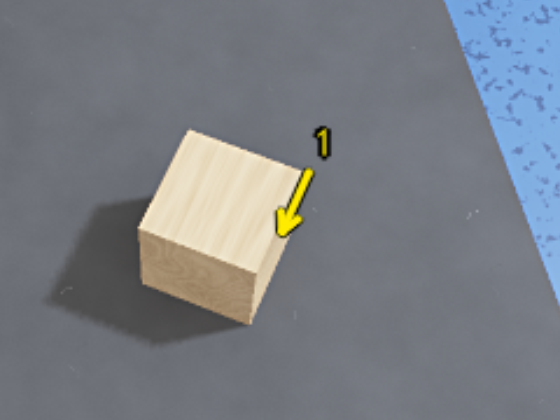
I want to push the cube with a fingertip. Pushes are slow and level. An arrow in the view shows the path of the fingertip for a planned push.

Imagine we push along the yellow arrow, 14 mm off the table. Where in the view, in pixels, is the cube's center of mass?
[219, 229]

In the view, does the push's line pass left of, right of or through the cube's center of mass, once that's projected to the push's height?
Right of it

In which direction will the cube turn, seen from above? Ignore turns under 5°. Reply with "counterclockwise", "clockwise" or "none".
clockwise
